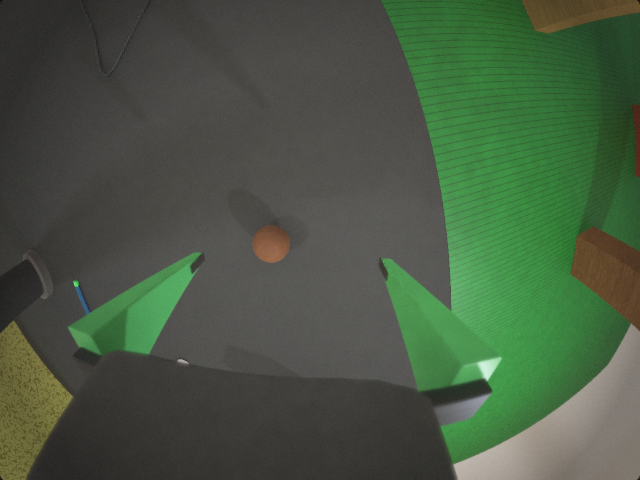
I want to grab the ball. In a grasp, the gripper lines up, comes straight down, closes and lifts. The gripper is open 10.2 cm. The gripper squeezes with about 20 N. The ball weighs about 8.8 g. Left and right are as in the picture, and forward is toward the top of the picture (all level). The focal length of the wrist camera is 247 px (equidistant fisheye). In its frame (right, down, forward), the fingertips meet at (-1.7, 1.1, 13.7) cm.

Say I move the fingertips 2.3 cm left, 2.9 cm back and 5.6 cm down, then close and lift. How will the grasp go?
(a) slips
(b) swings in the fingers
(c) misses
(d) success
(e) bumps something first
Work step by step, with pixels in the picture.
Open fingertips: (213, 258) and (332, 262)
Their height above the table: 1.9 cm
Way in: clear.
The fingers overlap it by 0.7 cm from their tips.
They meet a corner or a slope.
That's too steep for friction to hold.
Answer: a

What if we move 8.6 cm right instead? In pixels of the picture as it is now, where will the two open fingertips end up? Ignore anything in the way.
(351, 256) and (495, 257)

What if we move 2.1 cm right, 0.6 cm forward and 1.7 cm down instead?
(244, 236) and (406, 240)

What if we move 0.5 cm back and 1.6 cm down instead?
(215, 253) and (372, 257)

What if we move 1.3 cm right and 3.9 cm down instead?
(242, 233) and (384, 237)
